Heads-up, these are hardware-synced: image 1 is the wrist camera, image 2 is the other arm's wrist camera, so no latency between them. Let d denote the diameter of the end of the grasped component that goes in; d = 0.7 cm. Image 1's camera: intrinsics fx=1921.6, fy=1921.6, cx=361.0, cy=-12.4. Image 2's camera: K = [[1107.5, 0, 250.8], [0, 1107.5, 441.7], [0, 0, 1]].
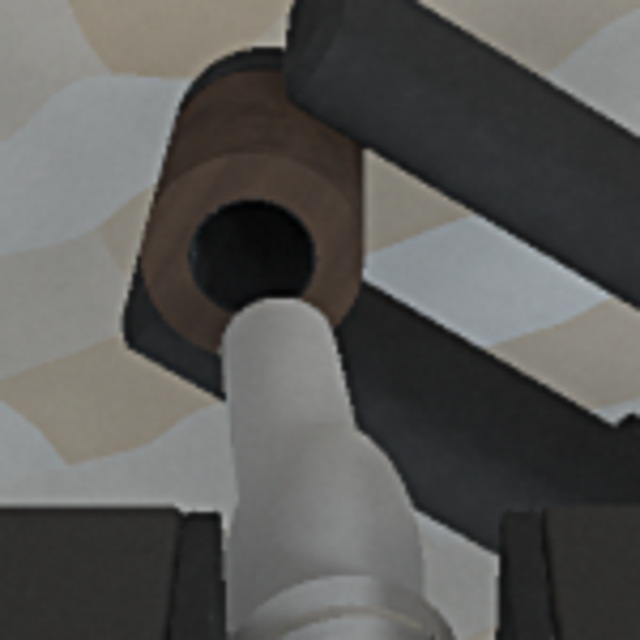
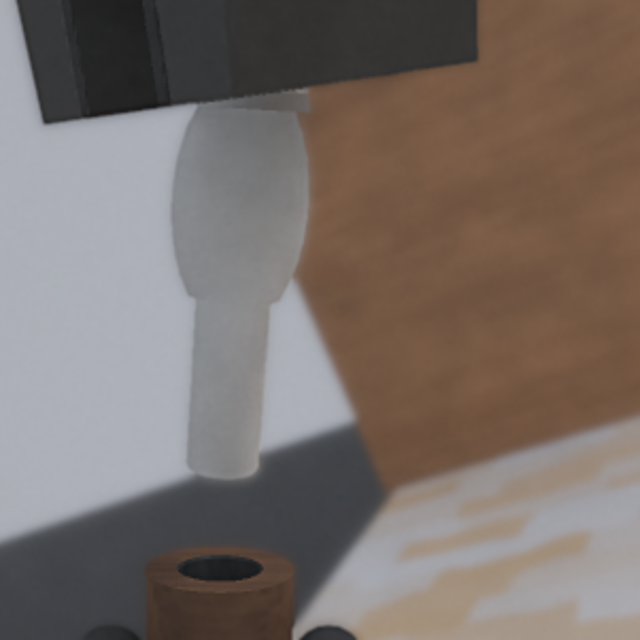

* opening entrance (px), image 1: (252, 258)
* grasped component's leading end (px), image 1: (277, 347)
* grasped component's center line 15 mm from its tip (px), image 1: (301, 475)
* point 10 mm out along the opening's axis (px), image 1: (243, 324)
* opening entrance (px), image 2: (220, 567)
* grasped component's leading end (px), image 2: (221, 468)
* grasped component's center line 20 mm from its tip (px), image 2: (236, 257)
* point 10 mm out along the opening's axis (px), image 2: (220, 469)
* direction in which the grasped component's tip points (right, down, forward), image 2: [-0.07, 0.95, 0.31]
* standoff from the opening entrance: 10.7 mm
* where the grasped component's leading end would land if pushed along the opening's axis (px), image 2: (221, 575)
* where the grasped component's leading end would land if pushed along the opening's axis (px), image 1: (284, 274)
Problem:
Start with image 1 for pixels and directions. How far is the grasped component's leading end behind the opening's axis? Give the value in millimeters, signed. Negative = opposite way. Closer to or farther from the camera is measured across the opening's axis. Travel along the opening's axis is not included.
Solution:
0.9
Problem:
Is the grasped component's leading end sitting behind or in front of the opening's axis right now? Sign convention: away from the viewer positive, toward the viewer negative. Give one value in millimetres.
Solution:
0.9
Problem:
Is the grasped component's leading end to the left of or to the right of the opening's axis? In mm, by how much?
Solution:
right, 2.2 mm
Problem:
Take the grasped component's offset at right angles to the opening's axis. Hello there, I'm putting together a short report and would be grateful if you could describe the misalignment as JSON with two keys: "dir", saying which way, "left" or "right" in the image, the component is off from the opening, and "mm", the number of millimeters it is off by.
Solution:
{"dir": "right", "mm": 2.2}
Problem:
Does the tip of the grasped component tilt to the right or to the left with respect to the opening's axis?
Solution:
left
